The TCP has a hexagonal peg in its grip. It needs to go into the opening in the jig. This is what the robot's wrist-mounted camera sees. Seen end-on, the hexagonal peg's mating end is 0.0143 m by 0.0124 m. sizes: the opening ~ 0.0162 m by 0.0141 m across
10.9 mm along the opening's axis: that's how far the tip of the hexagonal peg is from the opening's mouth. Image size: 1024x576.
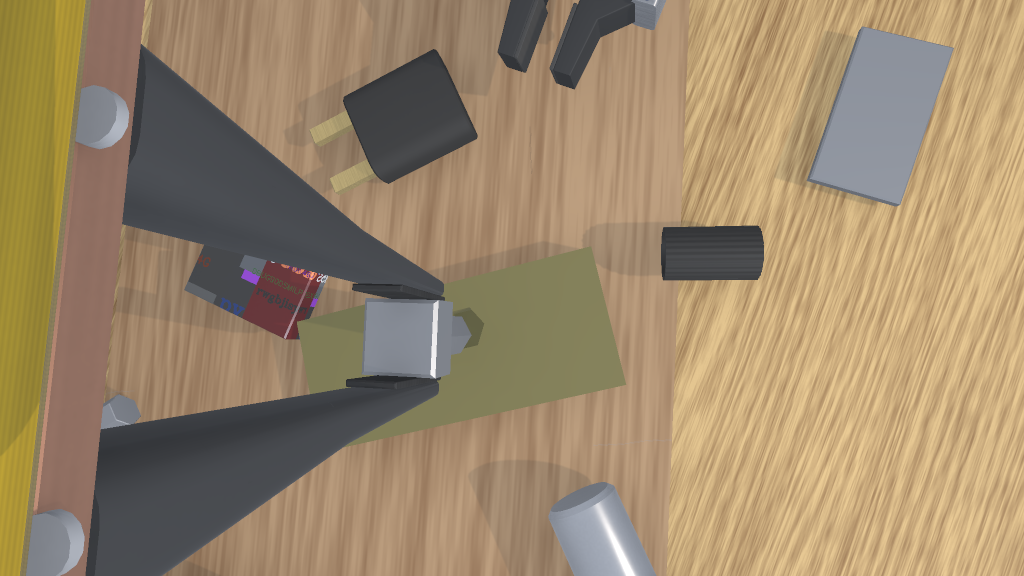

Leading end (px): [451, 334]
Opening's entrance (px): [462, 328]
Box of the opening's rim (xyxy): [442, 307, 483, 349]
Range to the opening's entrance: 20.8 cm
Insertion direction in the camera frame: [0.16, 0.09, 0.98]
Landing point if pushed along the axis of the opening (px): [459, 334]
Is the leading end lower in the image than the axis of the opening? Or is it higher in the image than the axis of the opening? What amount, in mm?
Lower, 2.1 mm
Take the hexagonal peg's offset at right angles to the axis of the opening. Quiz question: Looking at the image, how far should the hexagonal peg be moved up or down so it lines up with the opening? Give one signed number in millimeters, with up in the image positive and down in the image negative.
+2.1 mm
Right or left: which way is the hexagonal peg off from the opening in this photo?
It's off to the left.
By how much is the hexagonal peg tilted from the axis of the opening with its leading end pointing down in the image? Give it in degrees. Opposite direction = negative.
-2
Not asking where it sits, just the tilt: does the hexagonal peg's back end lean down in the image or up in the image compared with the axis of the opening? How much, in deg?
Down, 2°
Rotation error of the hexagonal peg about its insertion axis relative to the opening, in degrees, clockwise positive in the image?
+15
